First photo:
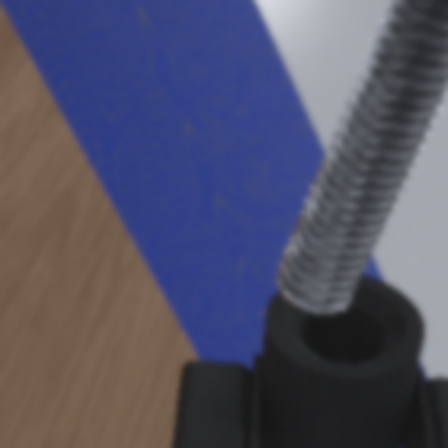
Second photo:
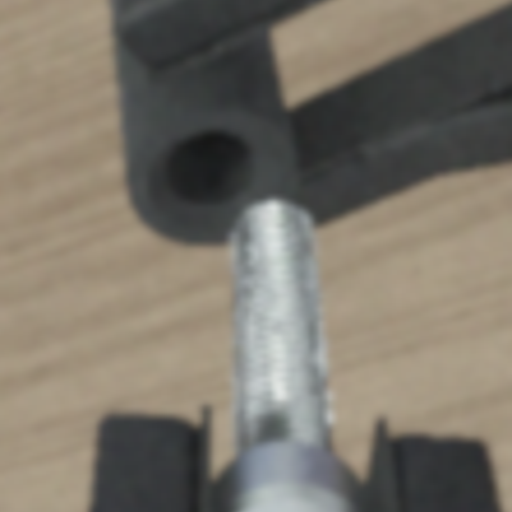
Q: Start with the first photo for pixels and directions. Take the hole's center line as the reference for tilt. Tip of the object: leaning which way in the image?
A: Left
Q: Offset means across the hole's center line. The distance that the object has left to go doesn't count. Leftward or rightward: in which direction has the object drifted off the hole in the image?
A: Leftward
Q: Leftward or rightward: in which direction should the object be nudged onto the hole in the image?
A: Rightward
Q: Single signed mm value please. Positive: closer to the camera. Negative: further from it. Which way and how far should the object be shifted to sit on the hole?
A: -4
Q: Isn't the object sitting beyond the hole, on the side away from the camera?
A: No
